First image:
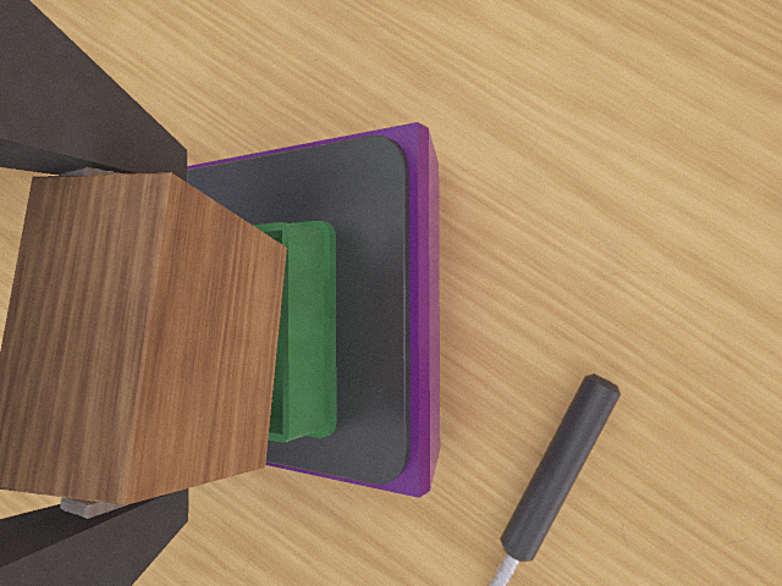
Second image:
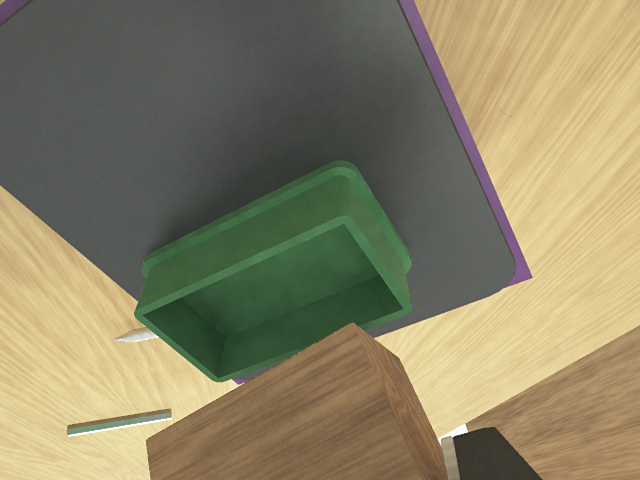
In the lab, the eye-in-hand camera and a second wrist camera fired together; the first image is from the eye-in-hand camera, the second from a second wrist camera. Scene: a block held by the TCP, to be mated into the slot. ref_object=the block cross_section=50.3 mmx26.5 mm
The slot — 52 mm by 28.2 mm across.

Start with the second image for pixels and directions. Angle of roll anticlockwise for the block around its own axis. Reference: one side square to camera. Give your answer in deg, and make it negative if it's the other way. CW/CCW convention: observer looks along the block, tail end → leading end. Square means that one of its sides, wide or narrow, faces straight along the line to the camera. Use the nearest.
25.4
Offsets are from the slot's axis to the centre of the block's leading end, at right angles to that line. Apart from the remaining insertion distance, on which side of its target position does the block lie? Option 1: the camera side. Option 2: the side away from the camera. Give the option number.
2
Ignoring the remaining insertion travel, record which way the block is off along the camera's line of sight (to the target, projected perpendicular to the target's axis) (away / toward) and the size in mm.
Away, 10 mm
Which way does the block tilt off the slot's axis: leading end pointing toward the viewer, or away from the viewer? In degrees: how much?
Toward, 9.5 degrees
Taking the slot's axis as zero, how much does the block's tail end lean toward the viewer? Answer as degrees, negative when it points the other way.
-9.5
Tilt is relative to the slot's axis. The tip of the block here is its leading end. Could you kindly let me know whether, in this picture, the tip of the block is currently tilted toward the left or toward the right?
The tip is tilted toward the left.
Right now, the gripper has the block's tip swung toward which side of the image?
Left
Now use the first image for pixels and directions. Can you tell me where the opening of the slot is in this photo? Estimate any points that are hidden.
[243, 330]
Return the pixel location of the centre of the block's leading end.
[224, 351]
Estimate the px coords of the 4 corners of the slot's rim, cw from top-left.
[207, 236], [282, 230], [282, 434], [207, 421]
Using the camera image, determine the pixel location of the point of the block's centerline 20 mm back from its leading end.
[175, 343]
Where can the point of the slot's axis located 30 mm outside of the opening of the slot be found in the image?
[141, 338]
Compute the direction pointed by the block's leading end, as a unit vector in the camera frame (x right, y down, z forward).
[0.22, 0.18, 0.96]
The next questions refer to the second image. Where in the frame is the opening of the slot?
[272, 312]
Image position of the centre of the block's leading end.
[278, 395]
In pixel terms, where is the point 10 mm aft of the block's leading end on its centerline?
[291, 440]
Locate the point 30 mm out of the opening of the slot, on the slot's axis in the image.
[261, 436]
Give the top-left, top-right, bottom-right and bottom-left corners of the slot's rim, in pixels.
[142, 315], [344, 223], [403, 308], [218, 378]
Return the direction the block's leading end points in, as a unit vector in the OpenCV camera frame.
[-0.32, -0.74, 0.59]
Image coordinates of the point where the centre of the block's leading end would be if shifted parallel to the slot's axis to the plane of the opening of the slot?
[281, 341]
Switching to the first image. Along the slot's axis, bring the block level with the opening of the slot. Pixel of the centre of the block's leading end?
[269, 346]
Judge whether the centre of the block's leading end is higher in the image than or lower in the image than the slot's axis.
Lower
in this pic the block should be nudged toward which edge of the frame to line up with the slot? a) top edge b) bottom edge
a
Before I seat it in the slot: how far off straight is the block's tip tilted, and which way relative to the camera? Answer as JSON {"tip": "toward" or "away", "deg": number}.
{"tip": "away", "deg": 19.9}
